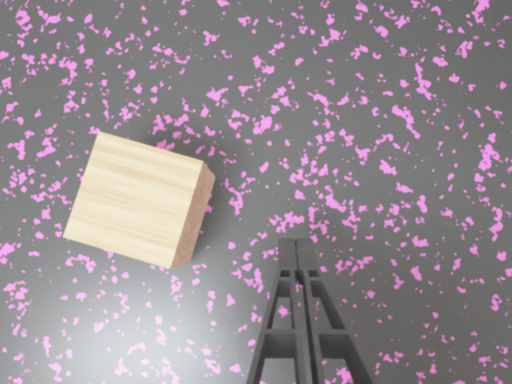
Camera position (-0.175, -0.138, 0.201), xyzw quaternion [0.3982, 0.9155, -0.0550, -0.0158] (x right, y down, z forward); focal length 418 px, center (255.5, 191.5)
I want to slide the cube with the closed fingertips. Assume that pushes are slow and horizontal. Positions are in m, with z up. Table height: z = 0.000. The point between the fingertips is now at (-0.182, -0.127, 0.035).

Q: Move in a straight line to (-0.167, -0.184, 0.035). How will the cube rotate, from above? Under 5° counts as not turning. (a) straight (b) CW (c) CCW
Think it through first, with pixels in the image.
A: The push goes from (294, 246) to (165, 174).
In the image, it goes mostly left.
The center of mass is at (148, 203). Projected to the push's height, it's at (139, 200).
The push's line passes above the center of mass.
Pushing left, above the center of mass, turns it counterclockwise.
Answer: c

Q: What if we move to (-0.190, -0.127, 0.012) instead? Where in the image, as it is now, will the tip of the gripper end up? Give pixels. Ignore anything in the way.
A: (303, 231)

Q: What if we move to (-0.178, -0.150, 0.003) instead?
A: (249, 216)

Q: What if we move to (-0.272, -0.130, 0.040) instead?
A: (442, 74)
